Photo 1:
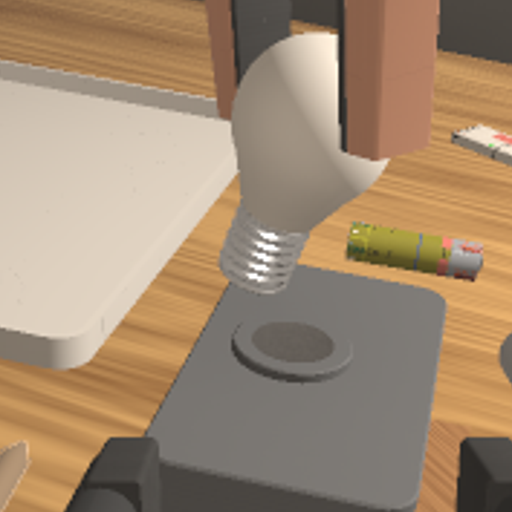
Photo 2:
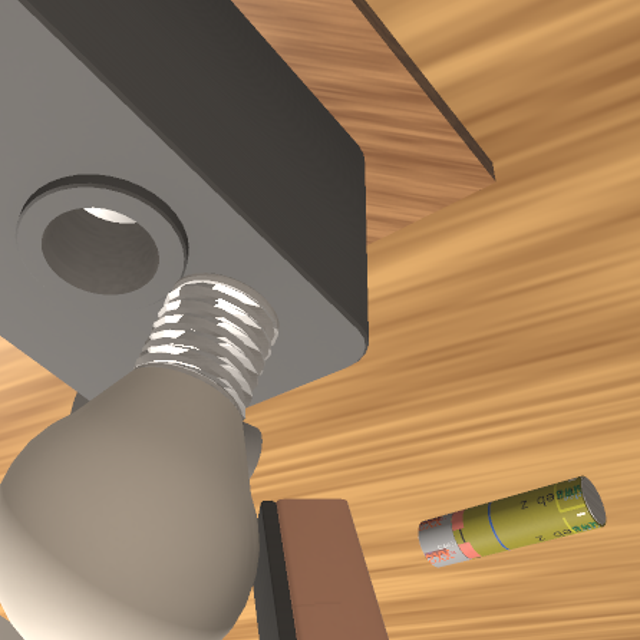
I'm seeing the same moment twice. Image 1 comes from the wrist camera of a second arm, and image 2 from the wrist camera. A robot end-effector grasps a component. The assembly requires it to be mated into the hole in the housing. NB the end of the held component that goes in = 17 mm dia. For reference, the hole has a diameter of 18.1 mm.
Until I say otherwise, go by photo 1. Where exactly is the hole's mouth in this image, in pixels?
(293, 341)

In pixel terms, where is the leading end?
(251, 273)

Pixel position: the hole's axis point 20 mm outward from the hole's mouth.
(305, 255)

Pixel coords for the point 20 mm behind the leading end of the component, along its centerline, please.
(283, 197)

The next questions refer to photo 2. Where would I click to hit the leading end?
(225, 308)

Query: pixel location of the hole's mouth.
(99, 253)

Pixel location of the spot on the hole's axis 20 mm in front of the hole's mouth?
(73, 354)

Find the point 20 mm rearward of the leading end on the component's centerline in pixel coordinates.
(174, 423)

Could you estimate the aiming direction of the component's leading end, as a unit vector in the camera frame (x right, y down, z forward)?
[0.40, -0.77, 0.50]

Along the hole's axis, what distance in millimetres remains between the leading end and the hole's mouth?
7.0 mm

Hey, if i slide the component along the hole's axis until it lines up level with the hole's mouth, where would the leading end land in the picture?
(229, 274)

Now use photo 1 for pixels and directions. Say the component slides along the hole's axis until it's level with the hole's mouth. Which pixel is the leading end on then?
(248, 301)

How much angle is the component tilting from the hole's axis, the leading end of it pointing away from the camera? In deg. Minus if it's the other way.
7

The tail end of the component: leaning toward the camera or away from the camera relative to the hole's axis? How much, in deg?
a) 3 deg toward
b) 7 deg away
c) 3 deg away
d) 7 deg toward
d

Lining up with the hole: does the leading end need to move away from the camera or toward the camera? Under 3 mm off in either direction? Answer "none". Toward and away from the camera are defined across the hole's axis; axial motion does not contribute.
toward

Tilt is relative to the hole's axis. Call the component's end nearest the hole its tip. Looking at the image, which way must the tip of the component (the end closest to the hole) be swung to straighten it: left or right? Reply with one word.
right
